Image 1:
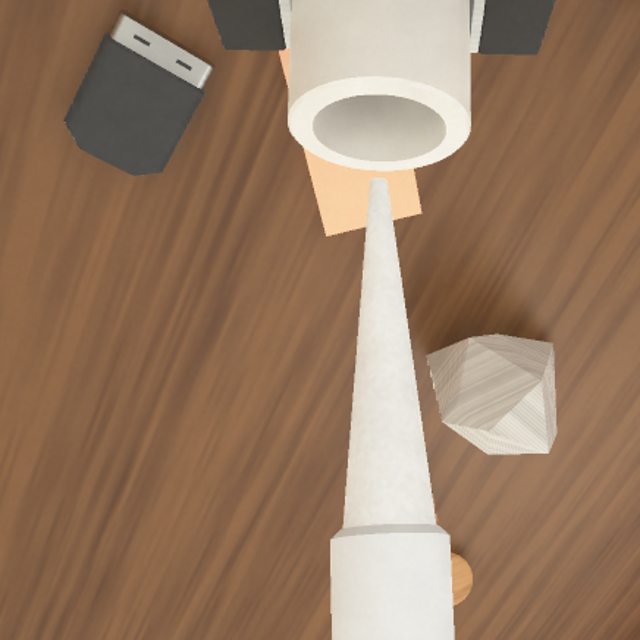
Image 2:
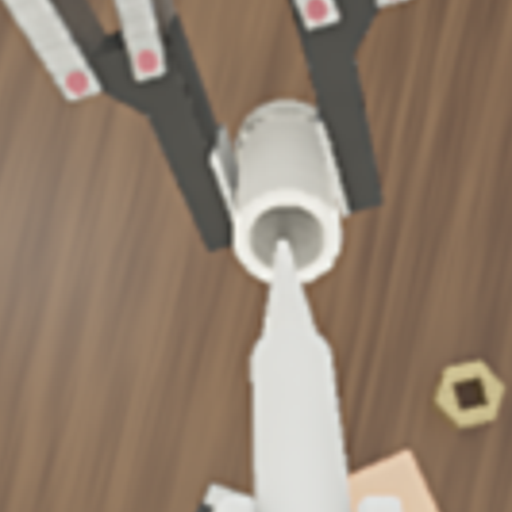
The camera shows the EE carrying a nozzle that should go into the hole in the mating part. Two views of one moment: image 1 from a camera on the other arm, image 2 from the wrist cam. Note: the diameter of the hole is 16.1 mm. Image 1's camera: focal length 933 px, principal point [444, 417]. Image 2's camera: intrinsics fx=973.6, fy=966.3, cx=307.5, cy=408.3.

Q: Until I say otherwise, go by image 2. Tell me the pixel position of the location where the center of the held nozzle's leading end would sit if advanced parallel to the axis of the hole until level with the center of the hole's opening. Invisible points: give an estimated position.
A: [282, 225]
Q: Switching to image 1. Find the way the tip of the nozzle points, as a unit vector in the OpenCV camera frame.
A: [-0.04, -0.98, 0.20]
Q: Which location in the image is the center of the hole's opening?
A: [379, 130]
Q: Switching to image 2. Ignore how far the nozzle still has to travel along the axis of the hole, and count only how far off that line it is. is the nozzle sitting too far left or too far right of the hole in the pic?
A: too far left
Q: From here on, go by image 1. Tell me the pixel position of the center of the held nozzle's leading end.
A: [378, 181]
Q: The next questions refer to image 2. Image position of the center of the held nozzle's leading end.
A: [282, 244]
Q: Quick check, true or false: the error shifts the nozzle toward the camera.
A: True
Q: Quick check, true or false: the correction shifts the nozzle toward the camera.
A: False
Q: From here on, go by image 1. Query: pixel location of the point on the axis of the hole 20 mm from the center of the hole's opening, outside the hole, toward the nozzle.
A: [378, 288]
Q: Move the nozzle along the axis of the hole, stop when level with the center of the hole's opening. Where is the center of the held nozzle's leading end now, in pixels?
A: [379, 116]
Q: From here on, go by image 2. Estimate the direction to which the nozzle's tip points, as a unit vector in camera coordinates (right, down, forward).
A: [-0.06, -0.60, 0.80]
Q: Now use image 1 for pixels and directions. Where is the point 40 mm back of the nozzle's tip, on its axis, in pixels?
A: [389, 528]
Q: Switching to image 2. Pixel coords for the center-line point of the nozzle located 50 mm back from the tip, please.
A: [293, 391]
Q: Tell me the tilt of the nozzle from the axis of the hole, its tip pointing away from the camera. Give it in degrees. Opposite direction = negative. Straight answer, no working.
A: 1
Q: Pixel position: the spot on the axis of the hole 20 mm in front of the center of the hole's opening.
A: [287, 288]
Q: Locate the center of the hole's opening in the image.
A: [287, 239]
